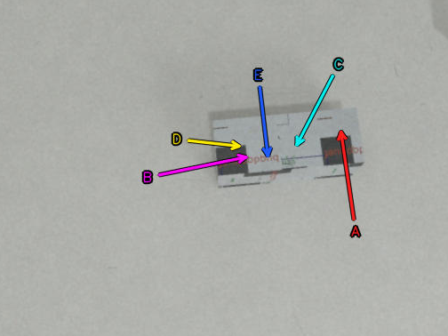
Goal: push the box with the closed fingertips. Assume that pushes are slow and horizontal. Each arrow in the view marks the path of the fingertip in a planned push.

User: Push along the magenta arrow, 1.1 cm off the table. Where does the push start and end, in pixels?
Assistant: From (159, 174) to (245, 157)

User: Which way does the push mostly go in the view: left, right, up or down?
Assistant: right

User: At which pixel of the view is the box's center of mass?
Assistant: (285, 149)

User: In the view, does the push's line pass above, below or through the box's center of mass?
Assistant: Through it

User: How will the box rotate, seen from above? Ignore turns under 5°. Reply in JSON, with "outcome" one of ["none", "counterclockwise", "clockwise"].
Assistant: {"outcome": "none"}
